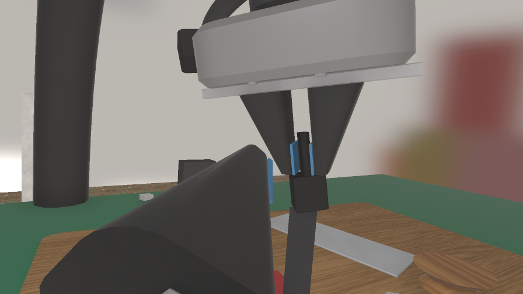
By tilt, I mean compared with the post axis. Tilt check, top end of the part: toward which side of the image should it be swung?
Right

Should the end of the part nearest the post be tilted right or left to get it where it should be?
left

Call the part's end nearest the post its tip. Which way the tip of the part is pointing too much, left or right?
It points too much to the right.

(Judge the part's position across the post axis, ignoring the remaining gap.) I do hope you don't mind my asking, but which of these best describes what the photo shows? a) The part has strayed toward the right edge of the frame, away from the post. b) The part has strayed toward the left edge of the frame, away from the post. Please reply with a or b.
a

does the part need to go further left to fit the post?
yes
